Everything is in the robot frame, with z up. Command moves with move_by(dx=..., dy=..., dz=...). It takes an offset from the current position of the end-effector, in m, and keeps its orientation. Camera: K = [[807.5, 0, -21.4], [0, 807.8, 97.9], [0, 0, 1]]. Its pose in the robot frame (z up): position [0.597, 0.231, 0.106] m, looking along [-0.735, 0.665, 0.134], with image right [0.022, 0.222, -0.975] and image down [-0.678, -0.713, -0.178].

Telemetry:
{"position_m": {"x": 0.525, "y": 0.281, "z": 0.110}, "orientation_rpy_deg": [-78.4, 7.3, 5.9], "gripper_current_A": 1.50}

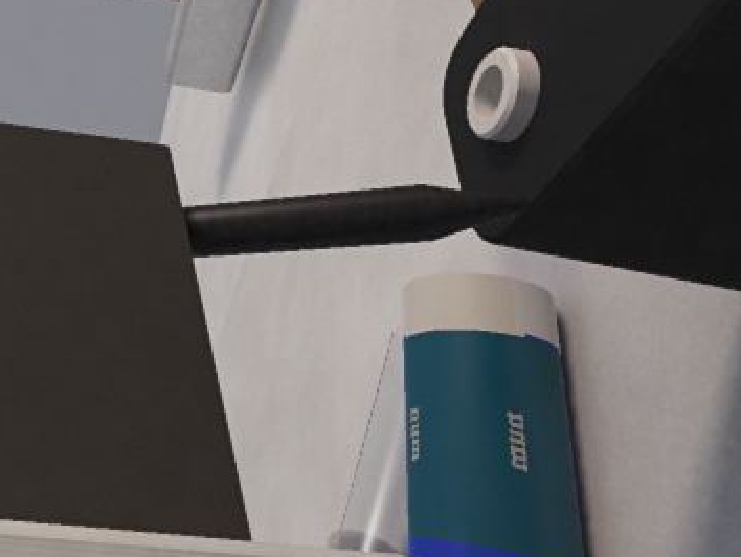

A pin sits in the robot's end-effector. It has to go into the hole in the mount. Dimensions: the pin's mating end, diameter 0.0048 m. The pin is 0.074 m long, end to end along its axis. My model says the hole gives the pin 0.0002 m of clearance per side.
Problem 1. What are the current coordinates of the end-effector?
{"x": 0.525, "y": 0.281, "z": 0.110}

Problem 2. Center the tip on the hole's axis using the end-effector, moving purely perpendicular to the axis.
move_by(dx=-0.002, dy=0.014, dz=0.000)
